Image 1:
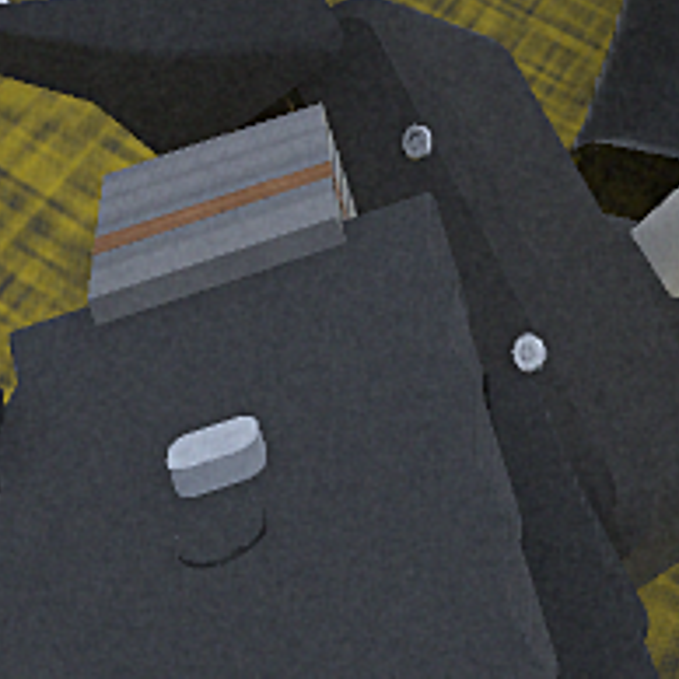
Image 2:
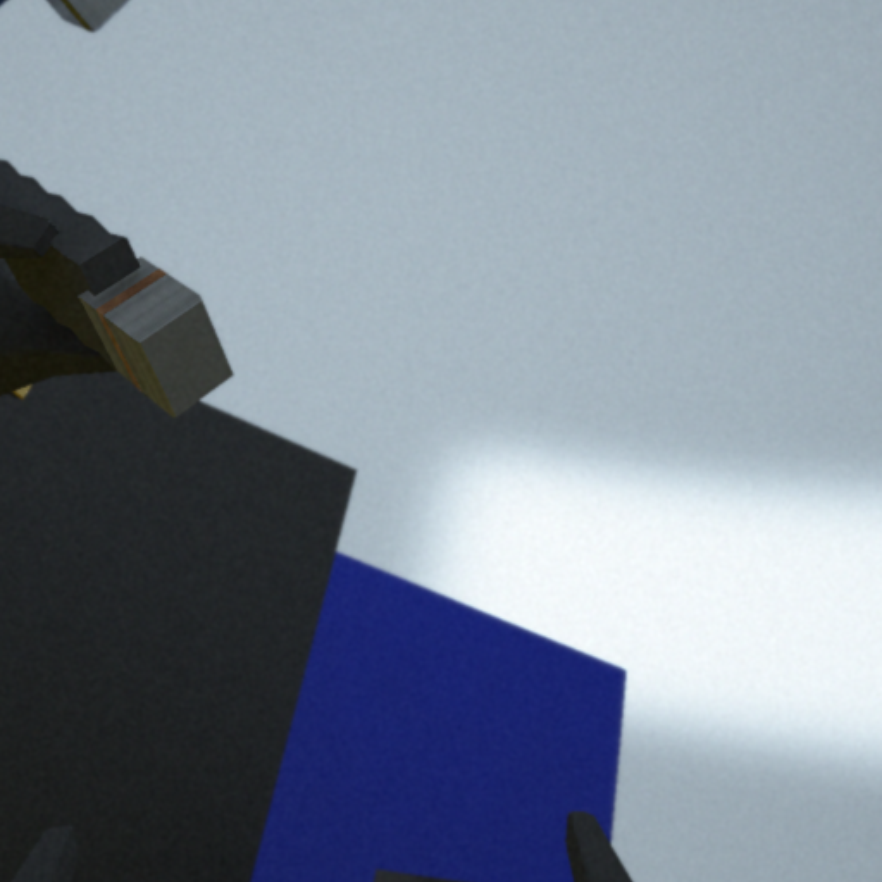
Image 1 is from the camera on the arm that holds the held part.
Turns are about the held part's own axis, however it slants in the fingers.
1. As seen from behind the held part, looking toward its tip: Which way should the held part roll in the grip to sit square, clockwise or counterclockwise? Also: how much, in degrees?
16° clockwise

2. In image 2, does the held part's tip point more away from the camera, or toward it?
toward

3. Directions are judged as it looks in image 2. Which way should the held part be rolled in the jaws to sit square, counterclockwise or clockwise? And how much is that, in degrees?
16° counterclockwise

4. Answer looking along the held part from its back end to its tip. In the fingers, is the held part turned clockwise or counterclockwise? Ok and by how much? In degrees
16° counterclockwise

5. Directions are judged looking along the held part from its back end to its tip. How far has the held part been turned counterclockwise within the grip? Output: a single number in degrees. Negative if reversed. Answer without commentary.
16
